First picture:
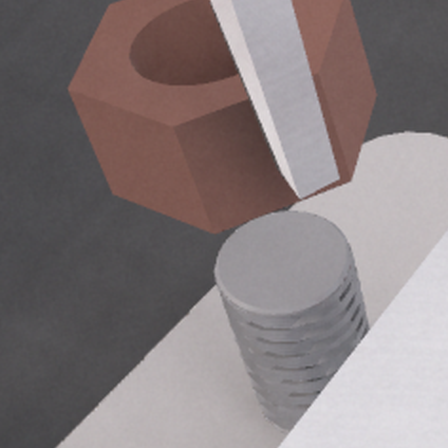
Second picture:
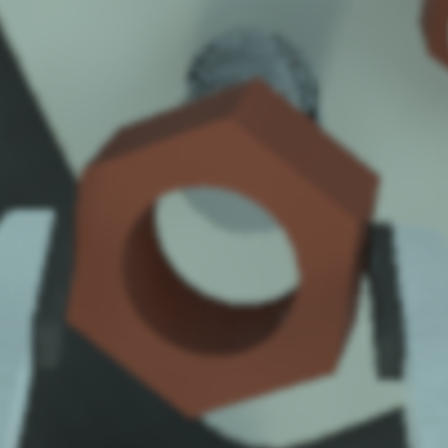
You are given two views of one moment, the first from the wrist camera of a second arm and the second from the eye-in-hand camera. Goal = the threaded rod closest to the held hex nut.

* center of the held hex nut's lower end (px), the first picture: [248, 145]
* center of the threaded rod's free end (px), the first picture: [282, 259]
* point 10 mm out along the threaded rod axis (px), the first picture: [265, 200]
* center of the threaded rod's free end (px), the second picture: [249, 165]
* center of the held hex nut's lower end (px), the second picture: [239, 223]
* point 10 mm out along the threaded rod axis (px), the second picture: [249, 197]
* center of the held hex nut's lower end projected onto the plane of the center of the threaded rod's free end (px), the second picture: [240, 165]
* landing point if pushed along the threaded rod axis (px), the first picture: [279, 253]
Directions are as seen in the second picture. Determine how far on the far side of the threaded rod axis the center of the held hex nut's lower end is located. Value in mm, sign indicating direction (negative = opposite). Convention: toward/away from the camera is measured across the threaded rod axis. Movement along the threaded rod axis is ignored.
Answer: 0.0
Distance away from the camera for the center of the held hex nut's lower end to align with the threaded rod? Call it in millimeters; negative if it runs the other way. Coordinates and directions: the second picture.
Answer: 0.0
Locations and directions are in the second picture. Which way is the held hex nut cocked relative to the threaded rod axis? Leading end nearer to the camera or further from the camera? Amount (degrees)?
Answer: 0 degrees
